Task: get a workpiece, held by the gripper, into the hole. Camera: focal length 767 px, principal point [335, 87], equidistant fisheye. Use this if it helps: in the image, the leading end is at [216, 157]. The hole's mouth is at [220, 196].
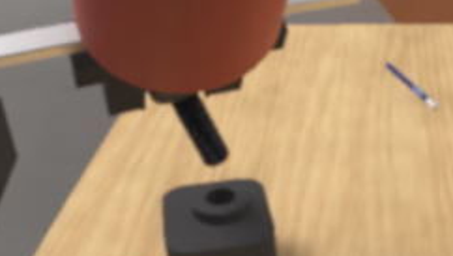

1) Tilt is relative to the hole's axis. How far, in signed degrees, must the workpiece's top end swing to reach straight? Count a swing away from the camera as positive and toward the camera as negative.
+9°
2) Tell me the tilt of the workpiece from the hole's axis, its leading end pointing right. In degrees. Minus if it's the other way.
18
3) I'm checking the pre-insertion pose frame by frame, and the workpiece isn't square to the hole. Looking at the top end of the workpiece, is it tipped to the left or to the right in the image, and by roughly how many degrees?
To the left, about 18°
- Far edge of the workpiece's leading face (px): [215, 149]
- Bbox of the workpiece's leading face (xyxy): [204, 147, 229, 167]
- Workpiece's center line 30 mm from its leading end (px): [186, 103]
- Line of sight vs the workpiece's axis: 53°
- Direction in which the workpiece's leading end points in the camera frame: [0.30, 0.75, 0.59]
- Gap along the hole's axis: 1.9 cm
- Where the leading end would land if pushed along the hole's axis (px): [221, 195]
